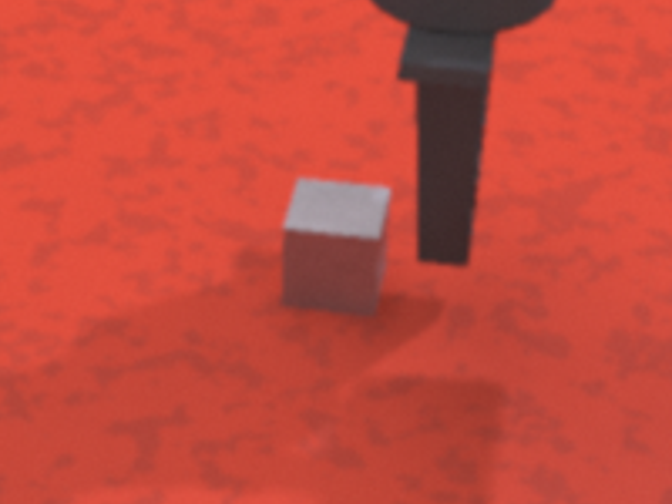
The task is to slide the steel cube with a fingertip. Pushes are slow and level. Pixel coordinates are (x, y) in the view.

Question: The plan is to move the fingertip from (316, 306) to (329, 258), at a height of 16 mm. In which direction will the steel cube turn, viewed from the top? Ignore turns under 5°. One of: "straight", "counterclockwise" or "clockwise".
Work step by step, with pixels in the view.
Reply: In the view, it goes mostly up.
The center of mass is at (335, 247). Projected to the push's height, it's at (336, 240).
The push's line passes through the center of mass.
Pushing up, through the center of mass, slides it with almost no turn.
Answer: straight
